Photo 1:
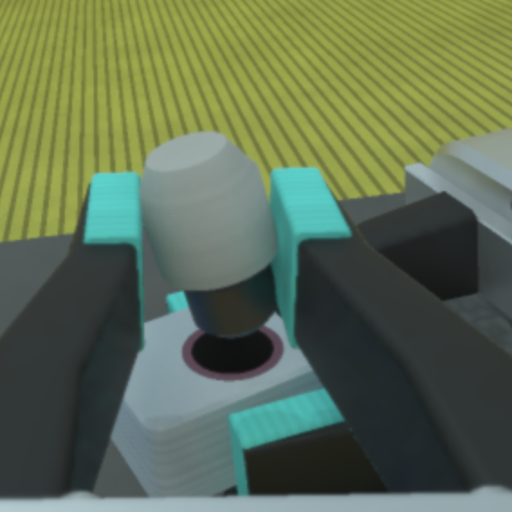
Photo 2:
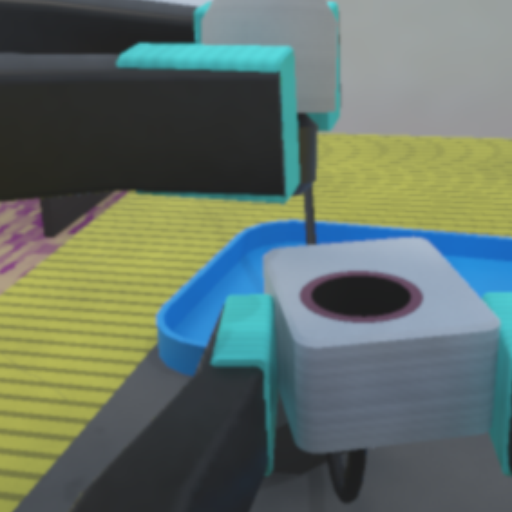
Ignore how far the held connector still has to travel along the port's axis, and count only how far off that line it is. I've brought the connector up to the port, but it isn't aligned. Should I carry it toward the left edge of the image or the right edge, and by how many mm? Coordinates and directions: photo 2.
The right edge, 15.9 mm
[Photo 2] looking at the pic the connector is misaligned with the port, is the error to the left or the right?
to the left
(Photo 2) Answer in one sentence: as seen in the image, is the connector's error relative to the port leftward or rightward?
Its error is leftward.
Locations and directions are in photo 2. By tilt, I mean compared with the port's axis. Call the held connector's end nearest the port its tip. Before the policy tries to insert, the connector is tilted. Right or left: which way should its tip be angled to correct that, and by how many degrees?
Right, 2 degrees
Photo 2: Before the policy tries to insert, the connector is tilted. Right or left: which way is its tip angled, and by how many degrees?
Left, 2 degrees
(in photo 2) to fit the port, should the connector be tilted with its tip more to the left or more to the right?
right
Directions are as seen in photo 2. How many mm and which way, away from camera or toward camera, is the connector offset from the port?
2.4 mm away from the camera.
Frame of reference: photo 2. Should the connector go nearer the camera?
Yes
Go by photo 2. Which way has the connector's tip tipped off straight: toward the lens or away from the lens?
Toward the lens, by 10°.
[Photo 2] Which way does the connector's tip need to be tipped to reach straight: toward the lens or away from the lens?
Away from the lens, by 10°.
